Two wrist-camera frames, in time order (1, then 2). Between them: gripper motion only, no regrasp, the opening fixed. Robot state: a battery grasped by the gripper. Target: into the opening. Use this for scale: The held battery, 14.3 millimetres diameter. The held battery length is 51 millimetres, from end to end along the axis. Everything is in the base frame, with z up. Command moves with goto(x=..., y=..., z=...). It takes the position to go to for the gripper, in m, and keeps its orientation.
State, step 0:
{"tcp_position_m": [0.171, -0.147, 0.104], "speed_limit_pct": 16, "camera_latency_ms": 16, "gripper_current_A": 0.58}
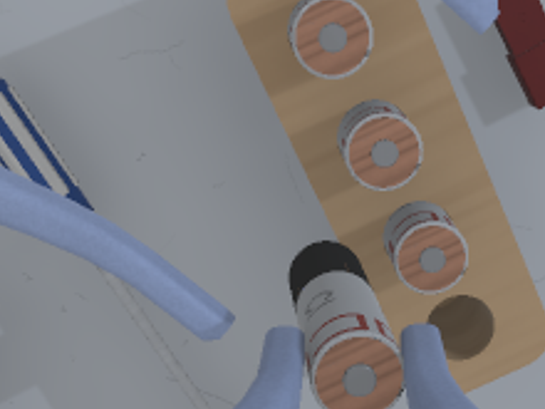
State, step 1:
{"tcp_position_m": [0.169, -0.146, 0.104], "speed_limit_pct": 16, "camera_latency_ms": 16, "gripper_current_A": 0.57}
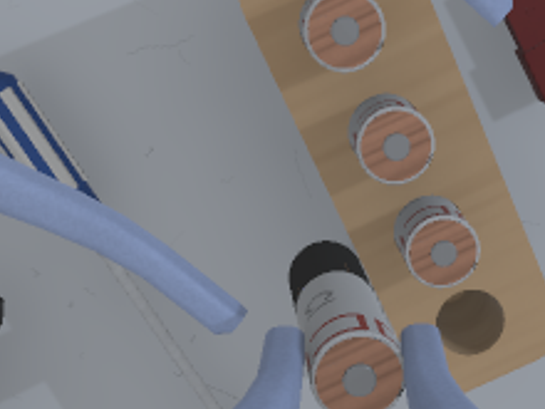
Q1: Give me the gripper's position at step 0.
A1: [0.171, -0.147, 0.104]
